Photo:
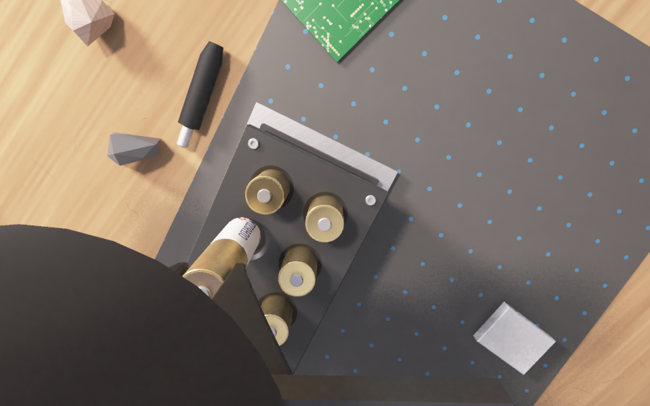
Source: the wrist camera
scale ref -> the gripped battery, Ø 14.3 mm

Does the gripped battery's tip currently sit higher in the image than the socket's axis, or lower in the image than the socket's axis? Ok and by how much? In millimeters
4 mm higher
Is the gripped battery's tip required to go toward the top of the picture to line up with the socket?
no
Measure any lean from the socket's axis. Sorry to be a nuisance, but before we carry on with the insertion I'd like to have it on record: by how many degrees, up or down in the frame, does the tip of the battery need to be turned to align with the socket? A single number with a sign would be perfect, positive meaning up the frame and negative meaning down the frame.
-2.2°
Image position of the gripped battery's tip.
(242, 234)
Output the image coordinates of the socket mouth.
(247, 239)
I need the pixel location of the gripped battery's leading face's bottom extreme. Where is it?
(243, 251)
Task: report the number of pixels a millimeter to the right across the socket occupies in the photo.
2.4
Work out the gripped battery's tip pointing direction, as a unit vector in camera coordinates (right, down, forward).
[0.02, -0.24, 0.97]
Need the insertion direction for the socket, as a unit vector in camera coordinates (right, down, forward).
[0.02, -0.21, 0.98]
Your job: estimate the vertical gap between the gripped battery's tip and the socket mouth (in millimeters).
8
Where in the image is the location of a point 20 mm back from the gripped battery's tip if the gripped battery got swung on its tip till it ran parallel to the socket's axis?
(229, 251)
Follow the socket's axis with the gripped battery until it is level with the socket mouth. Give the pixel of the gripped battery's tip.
(246, 229)
